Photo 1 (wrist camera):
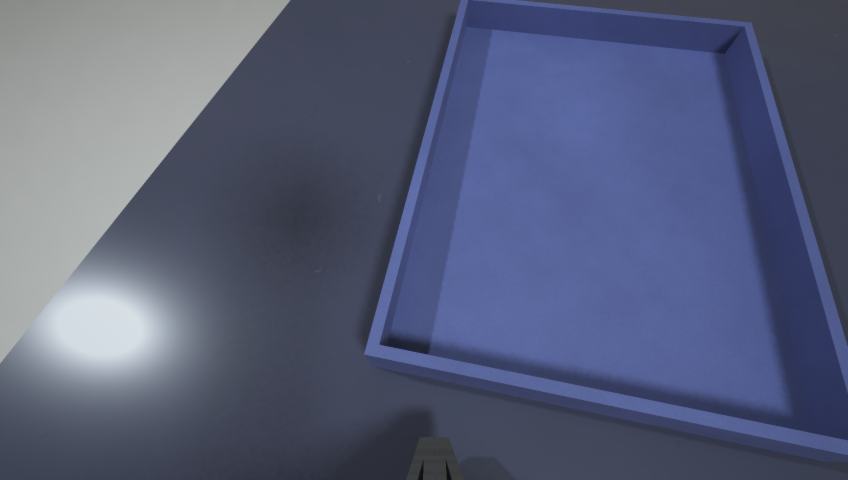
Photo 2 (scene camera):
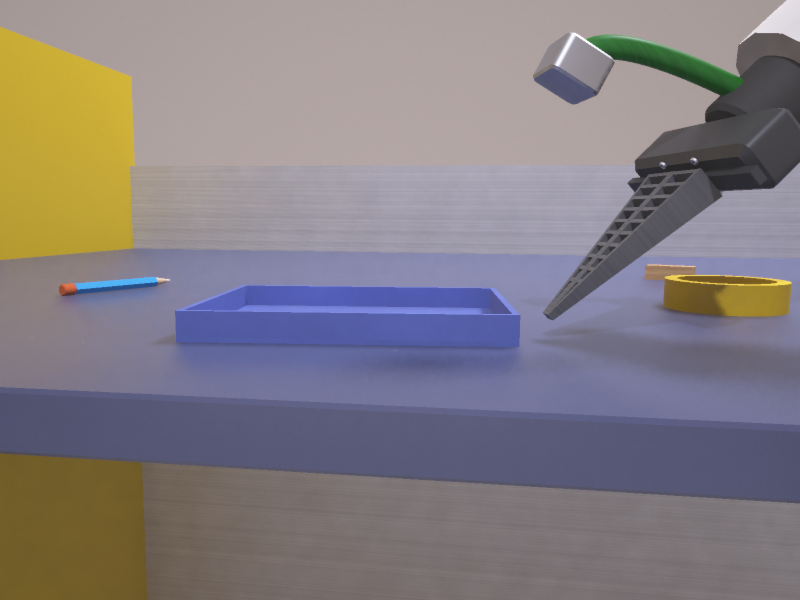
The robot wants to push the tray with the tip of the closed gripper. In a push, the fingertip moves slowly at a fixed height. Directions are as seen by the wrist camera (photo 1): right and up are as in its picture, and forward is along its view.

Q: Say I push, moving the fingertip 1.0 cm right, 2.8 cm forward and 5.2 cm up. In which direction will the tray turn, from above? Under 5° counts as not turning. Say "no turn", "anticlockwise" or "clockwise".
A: clockwise

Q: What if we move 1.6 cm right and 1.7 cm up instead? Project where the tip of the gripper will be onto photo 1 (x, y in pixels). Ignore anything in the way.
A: (487, 386)
